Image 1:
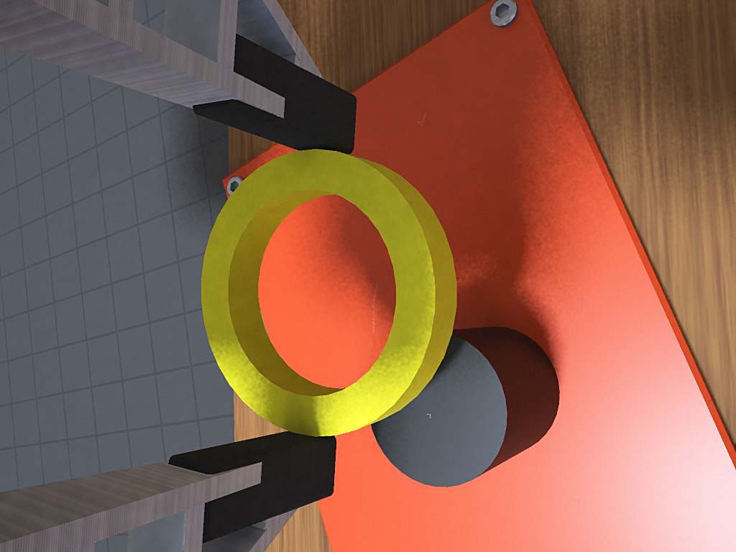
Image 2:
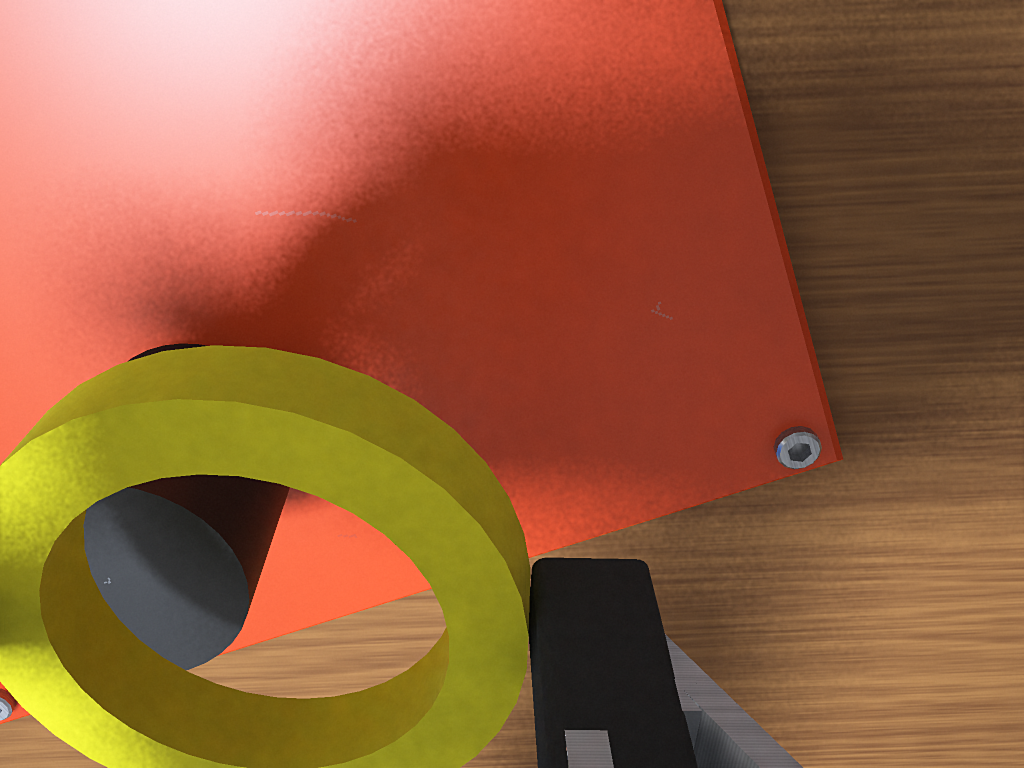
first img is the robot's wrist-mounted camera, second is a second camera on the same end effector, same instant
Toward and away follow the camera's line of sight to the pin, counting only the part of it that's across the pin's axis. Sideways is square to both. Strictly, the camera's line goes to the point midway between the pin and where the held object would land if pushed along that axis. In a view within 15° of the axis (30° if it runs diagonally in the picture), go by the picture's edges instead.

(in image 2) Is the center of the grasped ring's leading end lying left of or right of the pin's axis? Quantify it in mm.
11.9 mm right
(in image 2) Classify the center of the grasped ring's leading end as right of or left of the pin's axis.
right
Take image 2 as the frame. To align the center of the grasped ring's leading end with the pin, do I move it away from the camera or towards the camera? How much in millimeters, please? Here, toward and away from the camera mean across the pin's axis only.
19.7 mm away
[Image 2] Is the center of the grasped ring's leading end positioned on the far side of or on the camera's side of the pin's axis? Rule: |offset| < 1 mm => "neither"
camera's side
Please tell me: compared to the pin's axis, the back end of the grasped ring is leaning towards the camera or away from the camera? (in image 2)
away
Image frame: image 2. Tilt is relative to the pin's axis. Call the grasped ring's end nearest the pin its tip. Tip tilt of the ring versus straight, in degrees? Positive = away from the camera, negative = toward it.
-2°
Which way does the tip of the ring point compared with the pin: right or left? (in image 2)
Right
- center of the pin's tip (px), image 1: (433, 408)
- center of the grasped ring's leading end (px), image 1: (333, 291)
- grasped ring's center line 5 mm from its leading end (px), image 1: (315, 292)
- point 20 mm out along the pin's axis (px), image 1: (370, 427)
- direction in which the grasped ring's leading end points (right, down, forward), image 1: [0.51, -0.01, 0.86]
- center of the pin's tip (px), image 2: (121, 586)
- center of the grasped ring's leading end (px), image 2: (272, 571)
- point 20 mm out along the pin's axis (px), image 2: (35, 751)
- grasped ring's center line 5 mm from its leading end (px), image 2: (256, 613)
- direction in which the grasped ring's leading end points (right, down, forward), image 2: [0.04, -0.51, 0.86]
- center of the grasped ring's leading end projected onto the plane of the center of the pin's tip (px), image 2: (298, 488)
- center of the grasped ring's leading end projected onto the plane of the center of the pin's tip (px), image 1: (371, 292)
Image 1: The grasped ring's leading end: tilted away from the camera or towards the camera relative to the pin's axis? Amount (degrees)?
1 degree away
